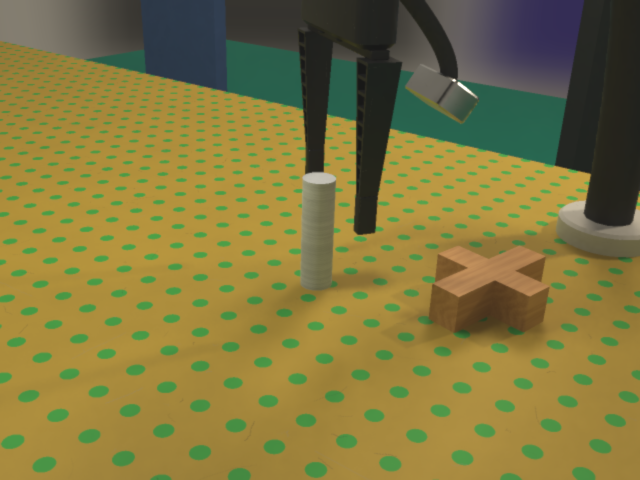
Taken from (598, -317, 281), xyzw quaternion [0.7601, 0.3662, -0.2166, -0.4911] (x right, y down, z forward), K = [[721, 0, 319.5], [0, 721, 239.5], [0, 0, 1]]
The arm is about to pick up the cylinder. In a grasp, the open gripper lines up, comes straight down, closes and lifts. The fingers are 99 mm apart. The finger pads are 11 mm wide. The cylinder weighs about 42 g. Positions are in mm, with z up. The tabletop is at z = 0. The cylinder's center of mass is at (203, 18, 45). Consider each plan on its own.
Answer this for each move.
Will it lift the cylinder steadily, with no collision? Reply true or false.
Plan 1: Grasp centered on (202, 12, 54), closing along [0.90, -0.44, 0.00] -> true
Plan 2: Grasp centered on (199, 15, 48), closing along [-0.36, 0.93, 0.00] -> true
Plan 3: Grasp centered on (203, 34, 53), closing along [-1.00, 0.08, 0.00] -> false
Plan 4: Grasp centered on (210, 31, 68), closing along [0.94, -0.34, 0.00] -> false
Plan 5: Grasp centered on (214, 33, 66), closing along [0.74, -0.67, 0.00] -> false
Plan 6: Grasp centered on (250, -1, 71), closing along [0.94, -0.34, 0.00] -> false
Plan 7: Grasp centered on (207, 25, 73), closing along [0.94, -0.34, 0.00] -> true
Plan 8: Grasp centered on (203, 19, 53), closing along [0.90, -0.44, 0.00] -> true
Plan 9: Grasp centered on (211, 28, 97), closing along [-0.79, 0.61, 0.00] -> false
